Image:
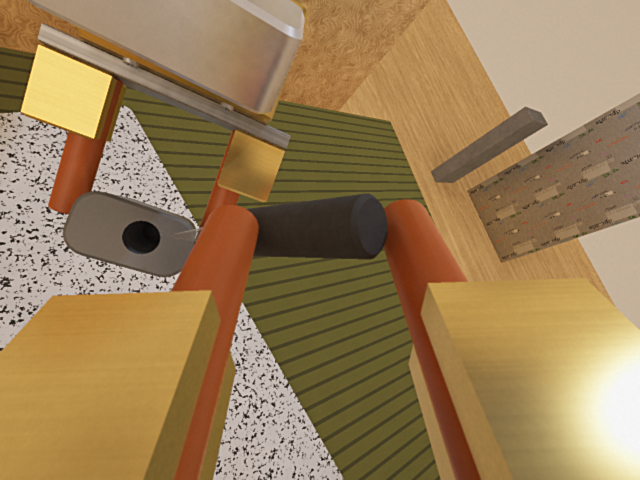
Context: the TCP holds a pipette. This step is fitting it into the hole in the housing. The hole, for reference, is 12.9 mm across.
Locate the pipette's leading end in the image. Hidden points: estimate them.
[173, 236]

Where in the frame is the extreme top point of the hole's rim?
[140, 220]

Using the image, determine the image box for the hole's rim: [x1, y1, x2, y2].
[122, 220, 160, 254]

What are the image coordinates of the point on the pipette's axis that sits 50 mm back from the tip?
[259, 232]

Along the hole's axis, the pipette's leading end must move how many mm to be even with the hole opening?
Hard to tell from nearly end-on: probably 0 to 12 mm. A look from the side would help.

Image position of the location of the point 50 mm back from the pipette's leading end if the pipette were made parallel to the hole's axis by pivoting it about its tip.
[156, 251]

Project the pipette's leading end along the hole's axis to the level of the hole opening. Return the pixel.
[175, 234]

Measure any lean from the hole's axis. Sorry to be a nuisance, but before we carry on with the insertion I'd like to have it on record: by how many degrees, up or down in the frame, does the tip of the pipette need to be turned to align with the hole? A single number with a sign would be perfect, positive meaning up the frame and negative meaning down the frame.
+4°

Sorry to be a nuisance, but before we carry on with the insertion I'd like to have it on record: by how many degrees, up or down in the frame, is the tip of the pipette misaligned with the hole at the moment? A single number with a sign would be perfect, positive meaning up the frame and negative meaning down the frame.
-4°

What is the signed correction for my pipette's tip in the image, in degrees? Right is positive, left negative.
29°

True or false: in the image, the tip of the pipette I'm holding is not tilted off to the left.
False

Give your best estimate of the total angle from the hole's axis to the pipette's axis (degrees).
29°

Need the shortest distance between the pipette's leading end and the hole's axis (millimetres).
11.9 mm
